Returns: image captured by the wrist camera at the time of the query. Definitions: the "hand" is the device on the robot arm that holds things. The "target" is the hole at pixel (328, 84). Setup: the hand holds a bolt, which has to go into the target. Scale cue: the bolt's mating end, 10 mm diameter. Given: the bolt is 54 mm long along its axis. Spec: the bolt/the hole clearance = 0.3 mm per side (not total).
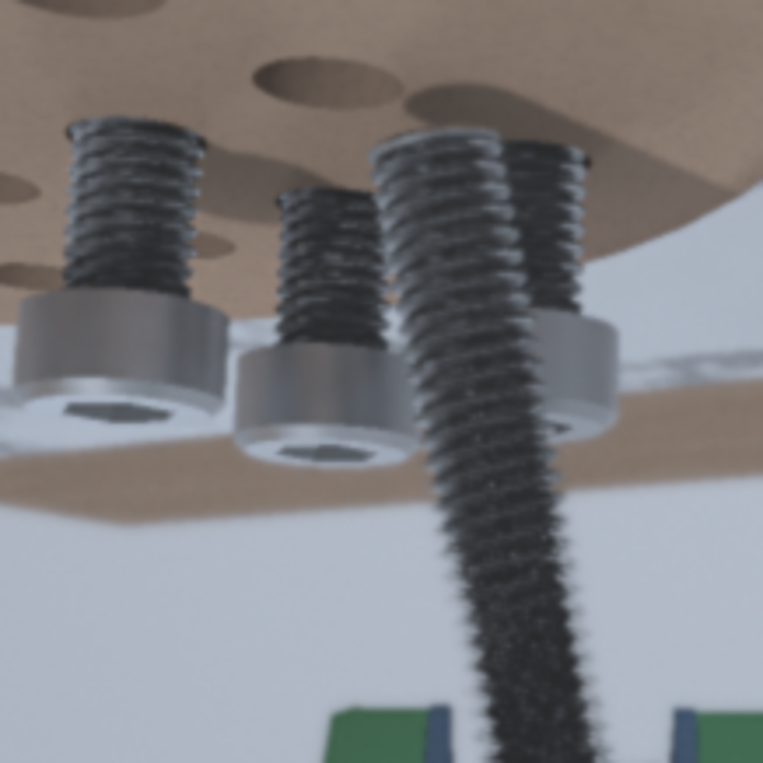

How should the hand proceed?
Tilt the bolt's back end 12° left and 3° toward the camera, pivoting on its tip. Shift the bolt 8 mm left. Then guide it straight in.
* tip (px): (433, 142)
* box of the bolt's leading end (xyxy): [367, 121, 500, 162]
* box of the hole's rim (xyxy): [252, 56, 403, 109]
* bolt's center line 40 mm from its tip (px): (535, 699)
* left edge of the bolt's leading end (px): (366, 152)
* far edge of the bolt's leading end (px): (430, 160)
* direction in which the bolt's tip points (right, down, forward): [-0.19, -0.98, 0.11]
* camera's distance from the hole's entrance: 14.7 cm
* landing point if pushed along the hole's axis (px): (435, 90)
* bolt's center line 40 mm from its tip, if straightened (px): (412, 709)
